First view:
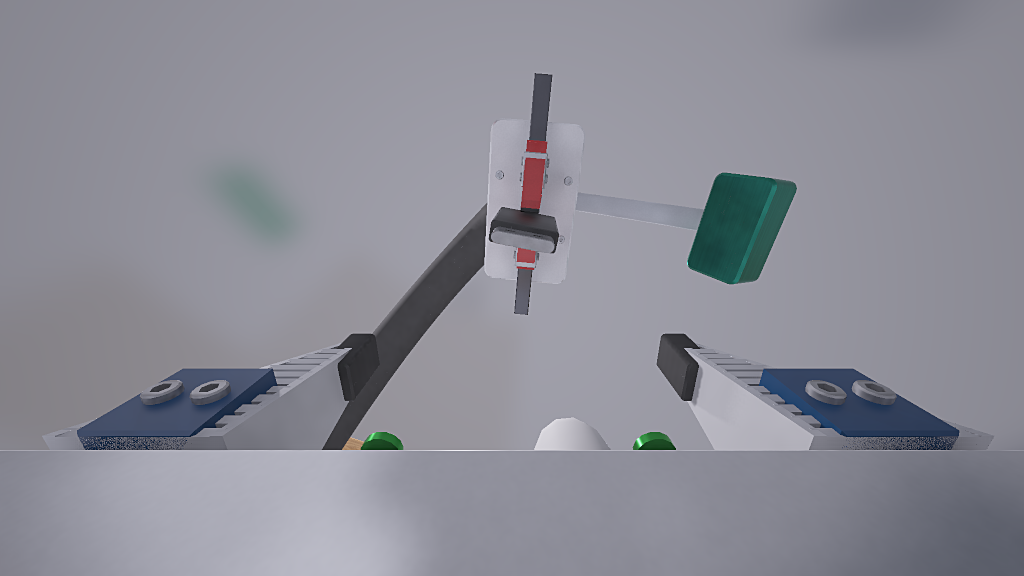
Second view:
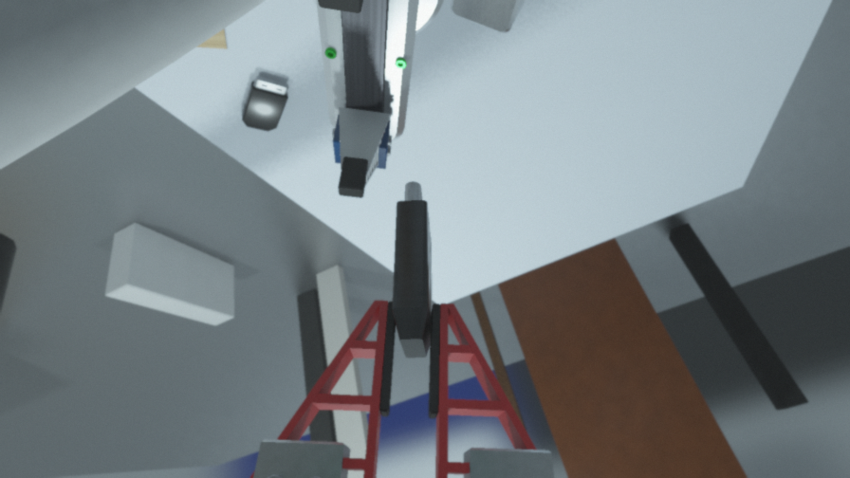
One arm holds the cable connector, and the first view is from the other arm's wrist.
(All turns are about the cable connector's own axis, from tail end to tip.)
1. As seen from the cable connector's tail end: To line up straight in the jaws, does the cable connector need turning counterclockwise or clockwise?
clockwise
